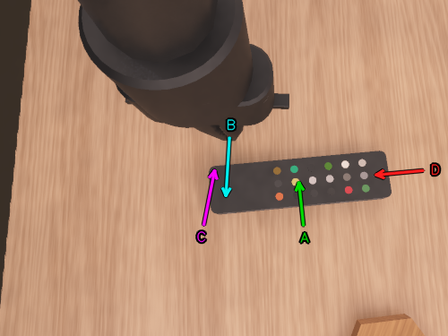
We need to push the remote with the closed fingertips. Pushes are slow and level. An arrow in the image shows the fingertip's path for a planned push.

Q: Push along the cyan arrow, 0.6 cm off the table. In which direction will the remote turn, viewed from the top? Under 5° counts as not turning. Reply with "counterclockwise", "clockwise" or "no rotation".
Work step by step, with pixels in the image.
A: The push goes from [229, 137] to [225, 195].
In the image, it goes mostly down.
The center of mass is at [299, 182].
The push's line passes left of the center of mass.
Pushing down, left of the center of mass, turns it counterclockwise.
Answer: counterclockwise
